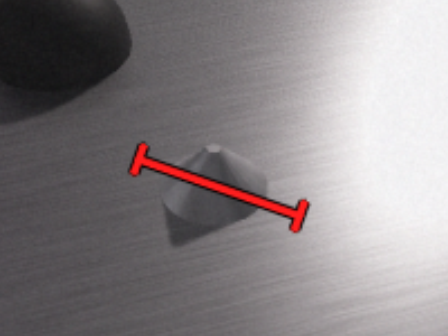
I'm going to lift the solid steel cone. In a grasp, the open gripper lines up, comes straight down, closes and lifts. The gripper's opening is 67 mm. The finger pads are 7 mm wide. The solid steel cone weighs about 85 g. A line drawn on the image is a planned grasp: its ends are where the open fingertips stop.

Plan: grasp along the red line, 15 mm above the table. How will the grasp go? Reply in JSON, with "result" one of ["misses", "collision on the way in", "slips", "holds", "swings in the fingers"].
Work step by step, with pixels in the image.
Open fingertips: (138, 159) and (299, 215)
Way in: clear.
Between the pads: nothing. They close 4 mm to the side of it.
Answer: {"result": "misses"}
